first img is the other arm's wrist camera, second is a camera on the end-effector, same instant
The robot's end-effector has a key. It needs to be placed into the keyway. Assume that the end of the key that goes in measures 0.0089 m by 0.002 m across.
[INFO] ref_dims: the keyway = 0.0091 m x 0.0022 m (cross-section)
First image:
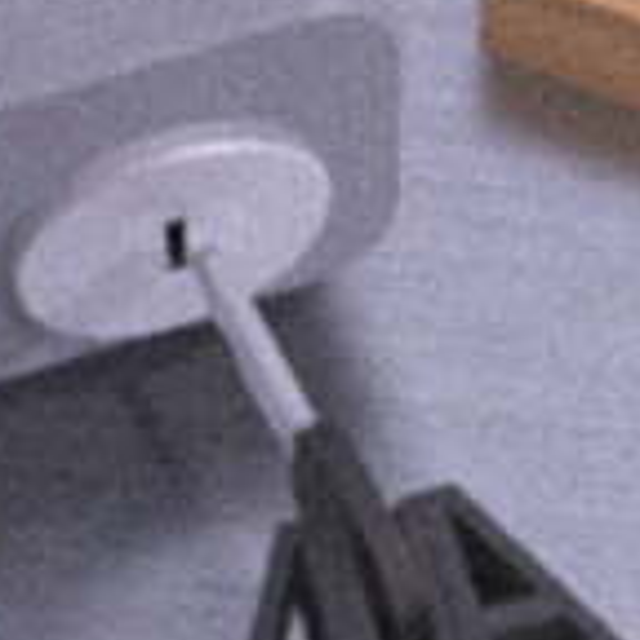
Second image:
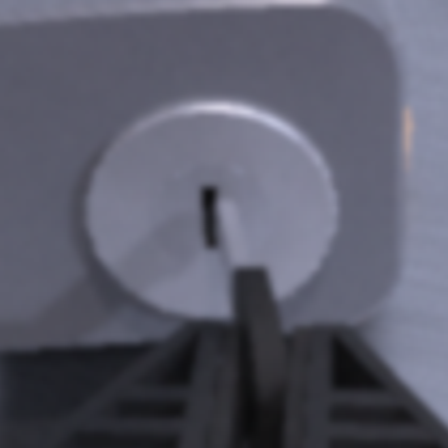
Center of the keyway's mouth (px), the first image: x=176, y=245
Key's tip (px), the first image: x=200, y=255
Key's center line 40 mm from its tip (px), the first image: x=400, y=625
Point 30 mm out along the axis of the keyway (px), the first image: x=282, y=531
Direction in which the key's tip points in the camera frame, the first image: [-0.43, -0.67, 0.61]
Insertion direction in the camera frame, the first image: [-0.31, -0.71, 0.63]
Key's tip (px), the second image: x=223, y=220
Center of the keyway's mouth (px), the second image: x=211, y=218
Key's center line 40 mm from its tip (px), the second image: x=271, y=425
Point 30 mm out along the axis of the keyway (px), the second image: x=206, y=363
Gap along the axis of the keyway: 2.2 mm
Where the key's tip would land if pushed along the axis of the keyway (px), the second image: x=223, y=211
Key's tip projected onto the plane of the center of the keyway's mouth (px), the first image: x=192, y=235

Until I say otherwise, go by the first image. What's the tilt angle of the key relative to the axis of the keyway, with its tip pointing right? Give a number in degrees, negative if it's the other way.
-7

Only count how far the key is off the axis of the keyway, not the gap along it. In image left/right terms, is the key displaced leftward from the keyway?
No

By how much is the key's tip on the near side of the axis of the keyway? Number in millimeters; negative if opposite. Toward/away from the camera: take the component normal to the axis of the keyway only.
0.6
